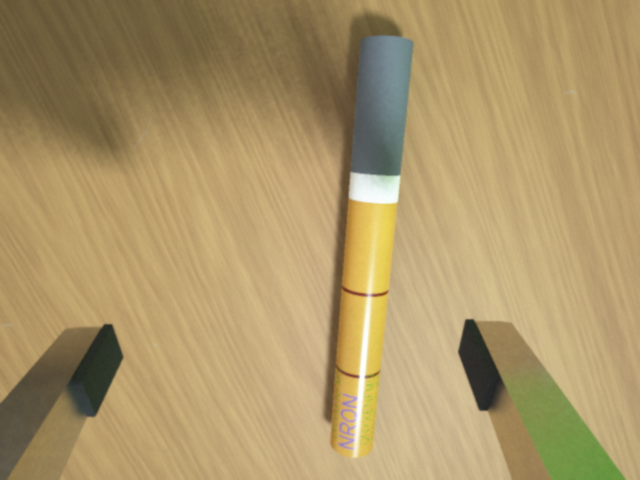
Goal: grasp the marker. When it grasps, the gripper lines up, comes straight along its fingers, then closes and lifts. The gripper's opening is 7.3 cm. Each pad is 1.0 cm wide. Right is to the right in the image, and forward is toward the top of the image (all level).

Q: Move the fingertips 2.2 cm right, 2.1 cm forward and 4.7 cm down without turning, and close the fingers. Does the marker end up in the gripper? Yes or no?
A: No
